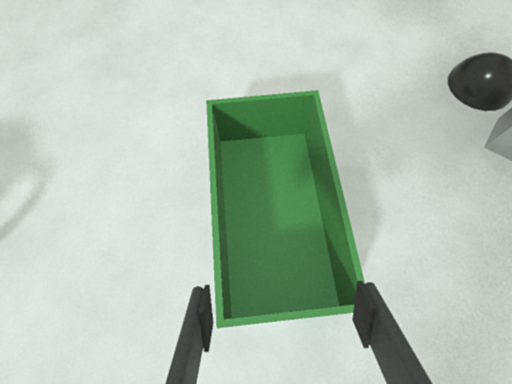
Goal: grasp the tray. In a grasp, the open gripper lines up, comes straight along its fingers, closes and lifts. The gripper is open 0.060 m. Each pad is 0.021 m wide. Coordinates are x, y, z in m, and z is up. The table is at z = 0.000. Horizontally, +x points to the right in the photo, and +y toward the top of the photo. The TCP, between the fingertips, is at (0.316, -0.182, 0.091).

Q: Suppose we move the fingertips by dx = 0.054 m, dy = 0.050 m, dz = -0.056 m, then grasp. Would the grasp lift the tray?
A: Yes.

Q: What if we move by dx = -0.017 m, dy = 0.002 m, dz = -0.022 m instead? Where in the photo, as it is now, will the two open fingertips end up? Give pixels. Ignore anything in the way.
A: (185, 300) and (306, 297)

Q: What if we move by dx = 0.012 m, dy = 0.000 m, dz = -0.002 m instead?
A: (240, 304) and (381, 300)
